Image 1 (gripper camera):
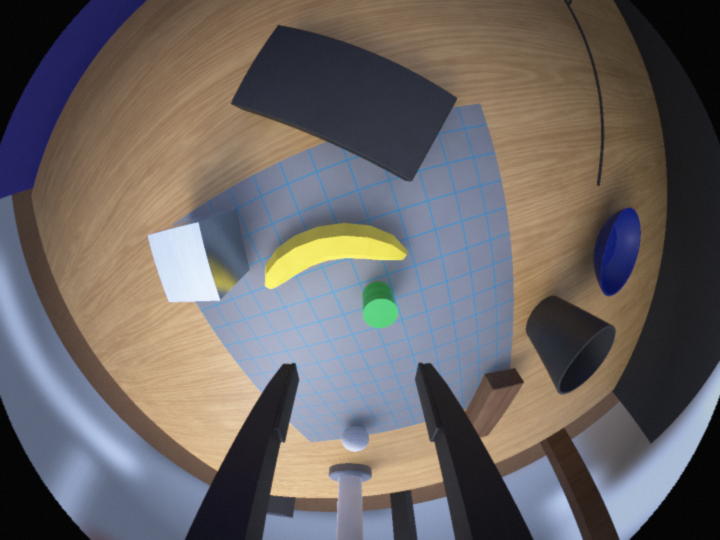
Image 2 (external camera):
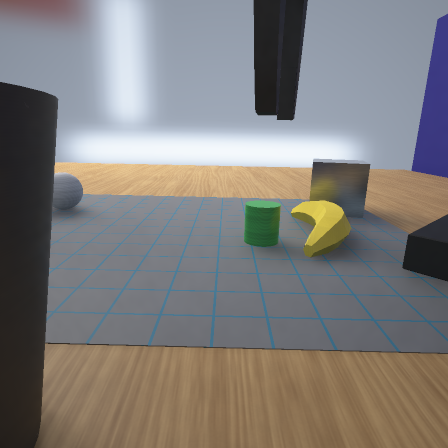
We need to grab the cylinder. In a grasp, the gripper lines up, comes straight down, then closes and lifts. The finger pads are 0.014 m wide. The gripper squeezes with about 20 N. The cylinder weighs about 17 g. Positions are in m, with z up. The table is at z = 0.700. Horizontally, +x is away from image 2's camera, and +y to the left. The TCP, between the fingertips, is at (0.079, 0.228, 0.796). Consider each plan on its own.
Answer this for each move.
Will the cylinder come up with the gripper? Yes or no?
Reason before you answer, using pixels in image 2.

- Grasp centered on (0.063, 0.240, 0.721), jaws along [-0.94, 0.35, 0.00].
Open fingertips: (247, 225) and (268, 207)
Their height above the table: 0.021 m
Way in: clear.
The fingers overlap it by 0.010 m from their tips.
Width at the pads: 0.027 m
Once gripped, the pads press on it head-on.
Weight: about 17 g
Center of mass: (261, 222), 0.003 m horizontally from the middle of where it's gripped
The pads can hold that.
Answer: Yes

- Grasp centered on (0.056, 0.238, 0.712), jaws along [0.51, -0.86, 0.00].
Open fingertips: (225, 234) and (293, 224)
Their height above the table: 0.012 m
Way in: clear.
The fingers overlap it by 0.019 m from their tips.
Width at the pads: 0.027 m
Once gripped, the pads press on it head-on.
Weight: about 17 g
Center of mass: (261, 222), 0.006 m horizontally from the middle of where it's gripped
The pads can hold that.
Answer: Yes

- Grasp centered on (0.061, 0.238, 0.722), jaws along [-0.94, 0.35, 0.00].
Open fingertips: (249, 225) and (270, 207)
Their height above the table: 0.022 m
Way in: clear.
The fingers overlap it by 0.009 m from their tips.
Width at the pads: 0.027 m
Once gripped, the pads press on it head-on.
Weight: about 17 g
Center of mass: (261, 222), 0.001 m horizontally from the middle of where it's gripped
The pads can hold that.
Answer: Yes

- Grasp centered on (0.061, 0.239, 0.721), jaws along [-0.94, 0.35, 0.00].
Open fingertips: (249, 227) and (270, 208)
Their height above the table: 0.021 m
Way in: clear.
The fingers overlap it by 0.010 m from their tips.
Width at the pads: 0.027 m
Once gripped, the pads press on it head-on.
Weight: about 17 g
Center of mass: (261, 222), 0.001 m horizontally from the middle of where it's gripped
The pads can hold that.
Answer: Yes

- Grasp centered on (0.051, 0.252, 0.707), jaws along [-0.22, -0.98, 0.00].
Open fingertips: (203, 232) and (288, 240)
Their height above the table: 0.007 m
Way in: clear.
The fingers overlap it by 0.023 m from their tips.
They meet a corner or a slope.
That's too steep for friction to hold.
Answer: No

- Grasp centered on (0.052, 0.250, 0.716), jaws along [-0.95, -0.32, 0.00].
Open fingertips: (231, 215) and (265, 238)
Their height above the table: 0.016 m
Way in: clear.
The fingers overlap it by 0.015 m from their tips.
They meet a corner or a slope.
That's too steep for friction to hold.
Answer: No
